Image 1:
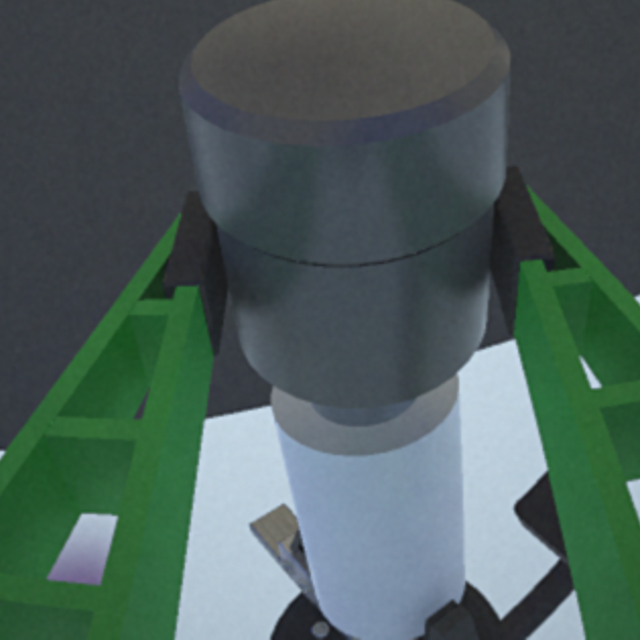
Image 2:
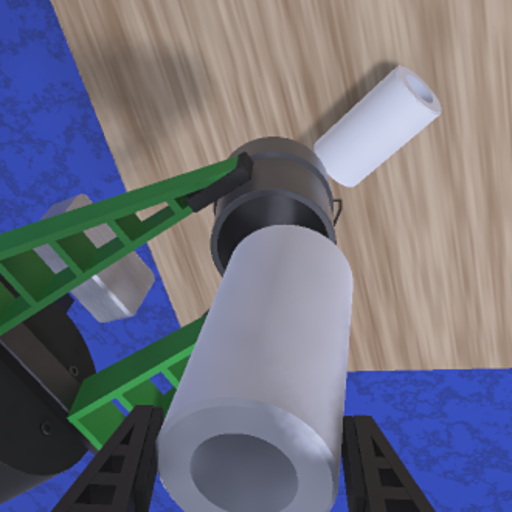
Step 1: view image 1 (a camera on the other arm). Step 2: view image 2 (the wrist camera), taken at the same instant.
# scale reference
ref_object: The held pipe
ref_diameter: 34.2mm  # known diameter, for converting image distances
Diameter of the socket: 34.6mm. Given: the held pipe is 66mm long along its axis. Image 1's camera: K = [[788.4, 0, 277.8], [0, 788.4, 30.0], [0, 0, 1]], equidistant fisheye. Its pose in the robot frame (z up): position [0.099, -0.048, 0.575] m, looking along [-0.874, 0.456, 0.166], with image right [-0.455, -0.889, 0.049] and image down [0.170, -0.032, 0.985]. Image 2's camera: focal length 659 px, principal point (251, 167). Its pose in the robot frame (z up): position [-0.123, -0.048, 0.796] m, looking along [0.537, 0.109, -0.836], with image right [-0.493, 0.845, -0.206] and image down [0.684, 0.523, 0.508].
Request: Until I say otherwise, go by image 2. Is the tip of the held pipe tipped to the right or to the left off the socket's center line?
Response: Right
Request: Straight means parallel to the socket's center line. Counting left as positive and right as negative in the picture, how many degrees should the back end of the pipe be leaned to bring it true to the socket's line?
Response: -8.6°
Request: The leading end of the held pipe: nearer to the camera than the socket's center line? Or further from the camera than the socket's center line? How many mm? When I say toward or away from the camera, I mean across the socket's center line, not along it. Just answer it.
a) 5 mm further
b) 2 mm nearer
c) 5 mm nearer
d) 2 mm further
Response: b
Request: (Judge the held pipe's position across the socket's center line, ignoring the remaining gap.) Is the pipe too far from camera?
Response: No
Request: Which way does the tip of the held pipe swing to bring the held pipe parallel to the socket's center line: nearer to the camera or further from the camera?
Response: Further
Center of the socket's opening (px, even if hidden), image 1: (361, 314)
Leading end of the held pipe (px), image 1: (364, 388)
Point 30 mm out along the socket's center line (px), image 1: (368, 428)
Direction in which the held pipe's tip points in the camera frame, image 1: [-0.16, -0.95, -0.26]
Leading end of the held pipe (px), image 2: (289, 280)
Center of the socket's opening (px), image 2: (273, 247)
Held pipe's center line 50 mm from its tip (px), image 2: (258, 414)
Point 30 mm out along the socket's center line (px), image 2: (273, 300)
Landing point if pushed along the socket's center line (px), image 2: (287, 239)
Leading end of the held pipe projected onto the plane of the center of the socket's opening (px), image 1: (358, 292)
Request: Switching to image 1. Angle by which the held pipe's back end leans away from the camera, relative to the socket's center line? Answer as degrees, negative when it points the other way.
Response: -8.1
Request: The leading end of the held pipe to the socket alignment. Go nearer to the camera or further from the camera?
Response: Nearer
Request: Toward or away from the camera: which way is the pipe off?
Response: Away from the camera
